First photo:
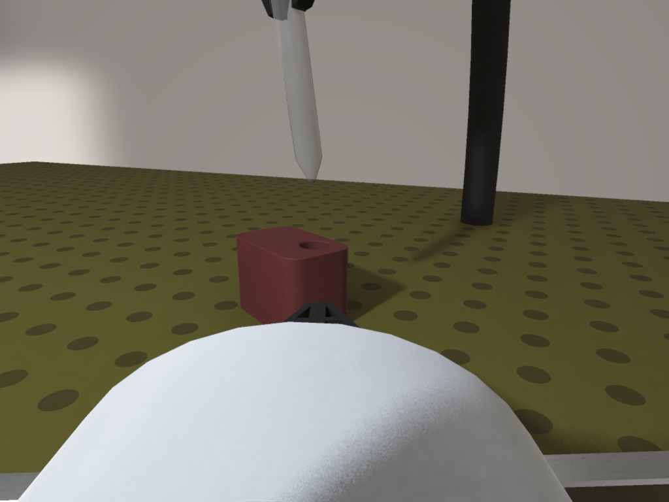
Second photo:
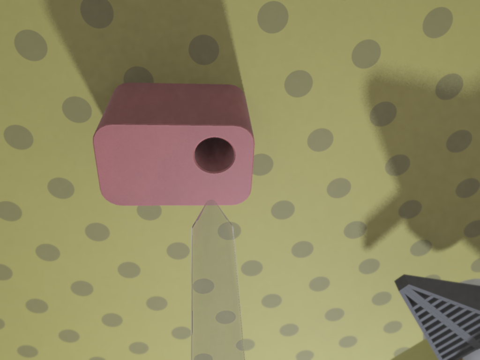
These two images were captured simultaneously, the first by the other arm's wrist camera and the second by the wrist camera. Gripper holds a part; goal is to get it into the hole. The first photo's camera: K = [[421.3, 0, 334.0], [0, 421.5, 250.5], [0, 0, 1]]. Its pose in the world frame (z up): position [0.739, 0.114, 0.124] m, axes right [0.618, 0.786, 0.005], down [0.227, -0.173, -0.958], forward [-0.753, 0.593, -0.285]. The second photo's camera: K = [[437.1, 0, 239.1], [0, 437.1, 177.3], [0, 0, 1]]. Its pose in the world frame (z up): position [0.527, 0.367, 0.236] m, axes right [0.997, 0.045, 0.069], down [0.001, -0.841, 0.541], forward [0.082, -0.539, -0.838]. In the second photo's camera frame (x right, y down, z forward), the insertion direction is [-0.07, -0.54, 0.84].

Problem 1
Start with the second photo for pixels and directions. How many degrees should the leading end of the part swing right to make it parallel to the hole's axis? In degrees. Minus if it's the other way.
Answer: 1
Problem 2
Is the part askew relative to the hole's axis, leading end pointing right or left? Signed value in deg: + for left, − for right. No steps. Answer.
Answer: 1
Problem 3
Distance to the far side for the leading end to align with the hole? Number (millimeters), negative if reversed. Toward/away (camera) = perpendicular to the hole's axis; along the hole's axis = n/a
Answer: 0
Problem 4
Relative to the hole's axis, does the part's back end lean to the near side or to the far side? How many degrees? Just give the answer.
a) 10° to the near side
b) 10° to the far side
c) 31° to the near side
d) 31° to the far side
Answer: b
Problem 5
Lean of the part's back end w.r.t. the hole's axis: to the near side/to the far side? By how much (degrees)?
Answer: far side, 10°
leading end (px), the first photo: x=312, y=181
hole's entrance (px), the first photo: x=314, y=244
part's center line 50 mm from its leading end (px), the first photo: x=300, y=94
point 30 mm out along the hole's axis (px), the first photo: x=314, y=197
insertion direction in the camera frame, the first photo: [0.00, 0.96, 0.29]
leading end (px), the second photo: x=211, y=203
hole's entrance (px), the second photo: x=214, y=155
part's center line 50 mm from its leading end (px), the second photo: x=215, y=314
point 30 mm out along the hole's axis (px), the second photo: x=215, y=190
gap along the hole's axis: 39 mm
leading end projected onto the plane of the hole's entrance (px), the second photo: x=209, y=155
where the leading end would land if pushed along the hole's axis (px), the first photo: x=312, y=243
